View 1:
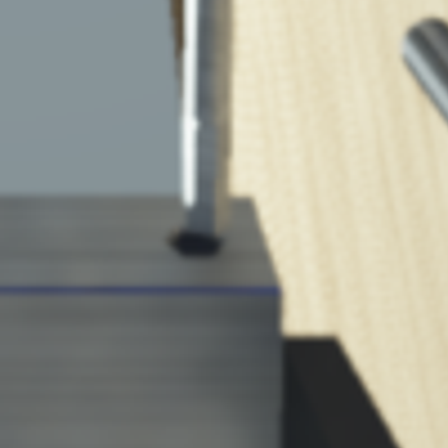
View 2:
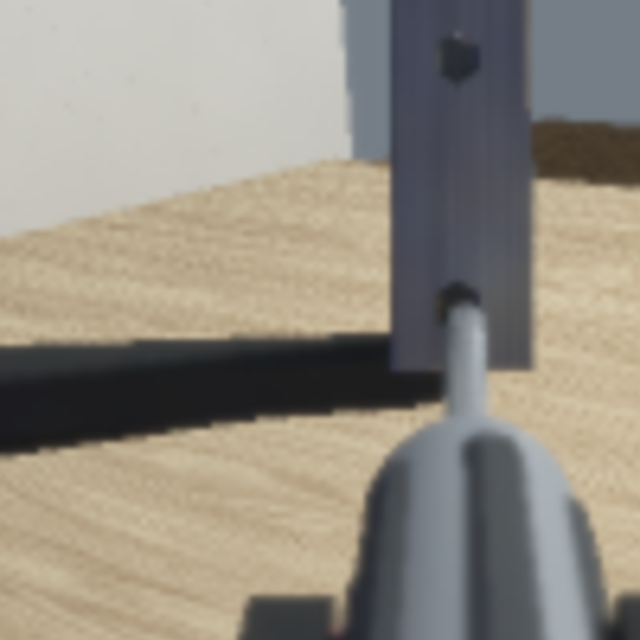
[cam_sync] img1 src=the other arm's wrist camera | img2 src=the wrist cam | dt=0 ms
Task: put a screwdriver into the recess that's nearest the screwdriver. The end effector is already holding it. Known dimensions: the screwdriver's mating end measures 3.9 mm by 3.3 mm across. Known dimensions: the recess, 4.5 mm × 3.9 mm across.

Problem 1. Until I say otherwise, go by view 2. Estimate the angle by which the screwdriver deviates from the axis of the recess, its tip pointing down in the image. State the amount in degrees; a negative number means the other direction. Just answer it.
0

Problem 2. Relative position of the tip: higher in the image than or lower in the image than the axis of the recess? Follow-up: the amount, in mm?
lower, 1.1 mm

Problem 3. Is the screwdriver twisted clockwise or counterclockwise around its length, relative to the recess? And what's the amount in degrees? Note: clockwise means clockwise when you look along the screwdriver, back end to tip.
Can't tell exactly from this view: somewhere between 39° clockwise and 0°. A closer look or another angle would help.

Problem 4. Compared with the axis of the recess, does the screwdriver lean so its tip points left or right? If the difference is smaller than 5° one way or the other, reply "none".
none
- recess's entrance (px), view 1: (195, 241)
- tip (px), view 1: (207, 226)
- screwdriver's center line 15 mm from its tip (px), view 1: (210, 56)
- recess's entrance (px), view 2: (457, 307)
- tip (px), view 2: (464, 321)
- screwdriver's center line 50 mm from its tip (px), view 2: (468, 463)
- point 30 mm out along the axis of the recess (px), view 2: (455, 383)
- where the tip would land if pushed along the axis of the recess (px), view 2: (464, 319)
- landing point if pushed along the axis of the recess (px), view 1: (207, 236)
